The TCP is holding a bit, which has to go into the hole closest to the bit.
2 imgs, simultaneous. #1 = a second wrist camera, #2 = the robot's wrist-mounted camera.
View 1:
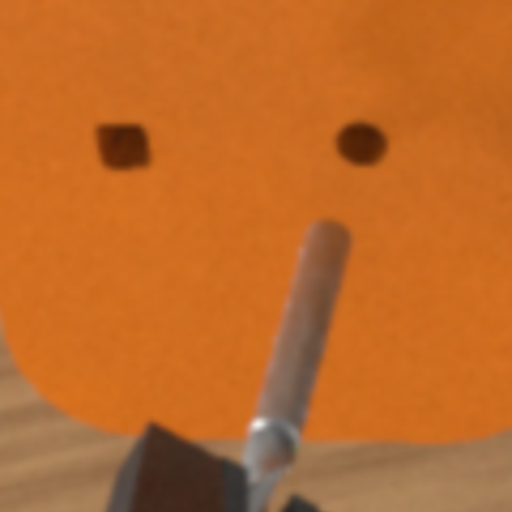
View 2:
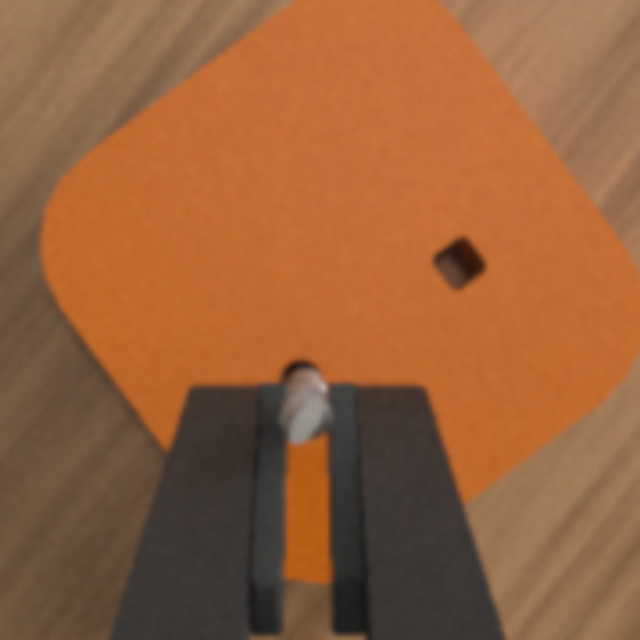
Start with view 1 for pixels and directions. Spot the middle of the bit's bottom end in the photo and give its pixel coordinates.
(330, 236)

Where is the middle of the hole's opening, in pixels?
(361, 144)

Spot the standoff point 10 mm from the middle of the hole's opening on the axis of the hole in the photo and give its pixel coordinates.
(341, 217)

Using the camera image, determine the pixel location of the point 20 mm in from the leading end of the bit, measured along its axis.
(284, 402)

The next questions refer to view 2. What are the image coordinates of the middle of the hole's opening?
(300, 380)

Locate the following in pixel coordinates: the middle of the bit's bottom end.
(306, 387)

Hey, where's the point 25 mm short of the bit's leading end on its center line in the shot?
(306, 400)

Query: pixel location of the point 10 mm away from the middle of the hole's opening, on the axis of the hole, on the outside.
(300, 383)

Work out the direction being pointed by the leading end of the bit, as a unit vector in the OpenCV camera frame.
[0.00, 0.00, 1.00]

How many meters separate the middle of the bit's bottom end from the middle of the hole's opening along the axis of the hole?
0.013 m

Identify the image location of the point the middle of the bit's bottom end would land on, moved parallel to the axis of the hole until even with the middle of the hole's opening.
(306, 383)

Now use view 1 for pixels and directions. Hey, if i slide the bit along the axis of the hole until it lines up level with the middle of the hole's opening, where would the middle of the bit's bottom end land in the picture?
(357, 138)
